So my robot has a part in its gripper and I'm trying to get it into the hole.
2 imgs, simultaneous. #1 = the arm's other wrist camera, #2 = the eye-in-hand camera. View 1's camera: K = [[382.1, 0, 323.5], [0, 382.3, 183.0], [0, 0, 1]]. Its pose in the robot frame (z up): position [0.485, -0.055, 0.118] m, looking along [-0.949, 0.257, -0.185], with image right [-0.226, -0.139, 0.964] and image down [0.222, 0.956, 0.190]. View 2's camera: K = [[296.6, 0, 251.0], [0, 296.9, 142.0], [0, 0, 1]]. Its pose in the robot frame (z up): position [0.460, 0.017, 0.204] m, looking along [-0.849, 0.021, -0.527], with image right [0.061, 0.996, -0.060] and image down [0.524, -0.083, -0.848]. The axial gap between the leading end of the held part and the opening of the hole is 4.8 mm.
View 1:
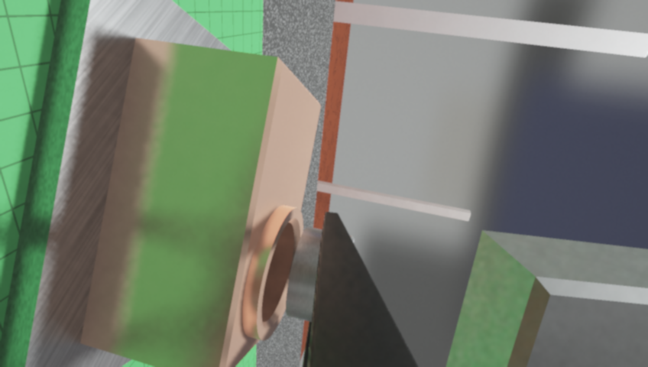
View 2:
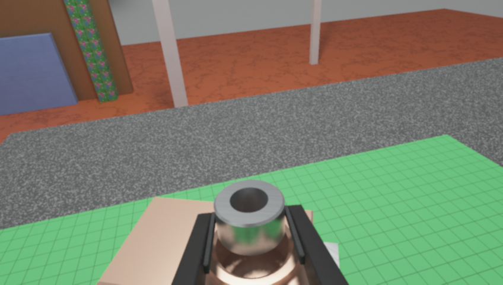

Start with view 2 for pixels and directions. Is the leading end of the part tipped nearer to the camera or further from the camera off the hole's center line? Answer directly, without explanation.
nearer

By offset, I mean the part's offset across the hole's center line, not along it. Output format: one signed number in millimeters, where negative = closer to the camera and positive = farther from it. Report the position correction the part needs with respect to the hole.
-4
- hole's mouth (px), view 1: (283, 272)
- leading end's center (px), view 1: (298, 270)
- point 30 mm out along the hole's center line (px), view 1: (361, 291)
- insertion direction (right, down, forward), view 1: [-0.96, -0.19, 0.19]
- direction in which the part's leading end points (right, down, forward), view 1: [-0.97, -0.18, 0.14]
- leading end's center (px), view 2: (251, 227)
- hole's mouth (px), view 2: (252, 241)
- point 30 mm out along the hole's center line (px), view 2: (248, 196)
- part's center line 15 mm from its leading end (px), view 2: (249, 205)
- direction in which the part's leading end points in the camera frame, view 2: [0.06, 0.87, 0.49]
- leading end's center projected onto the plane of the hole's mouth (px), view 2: (251, 234)
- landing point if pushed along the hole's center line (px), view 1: (286, 267)
